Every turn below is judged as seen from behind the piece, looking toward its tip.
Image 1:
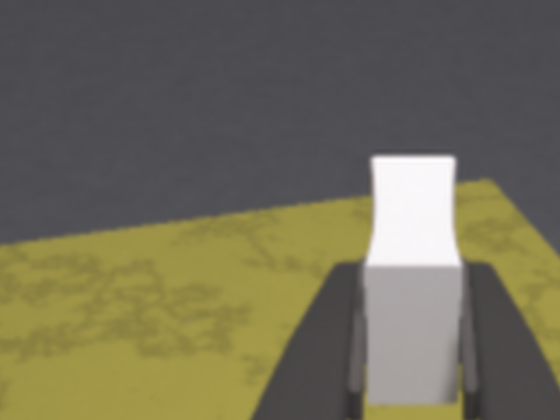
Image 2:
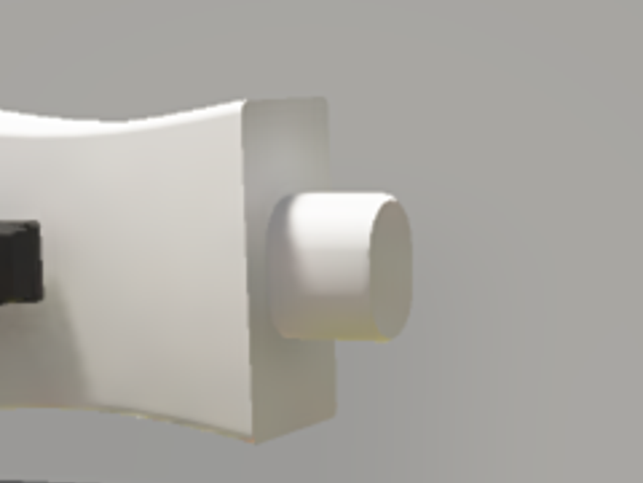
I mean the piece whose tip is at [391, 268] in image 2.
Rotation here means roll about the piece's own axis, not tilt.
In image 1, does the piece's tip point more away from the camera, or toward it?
away
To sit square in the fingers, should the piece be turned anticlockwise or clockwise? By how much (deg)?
0 degrees
